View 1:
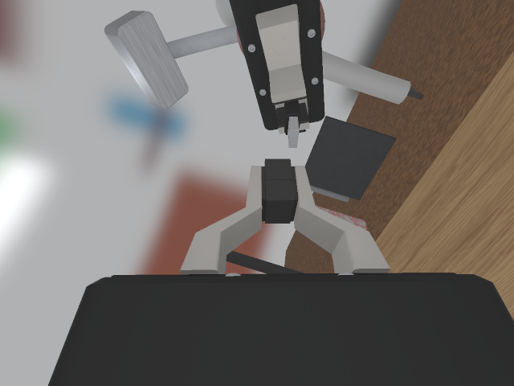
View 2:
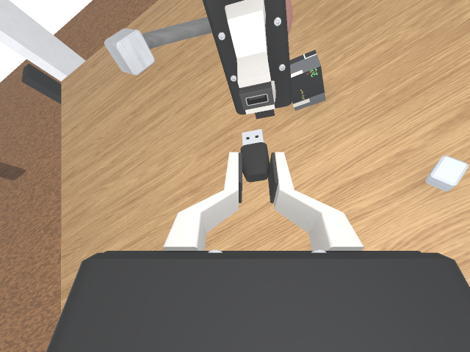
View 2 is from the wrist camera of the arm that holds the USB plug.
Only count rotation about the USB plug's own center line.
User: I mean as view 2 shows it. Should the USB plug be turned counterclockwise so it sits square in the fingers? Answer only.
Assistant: no
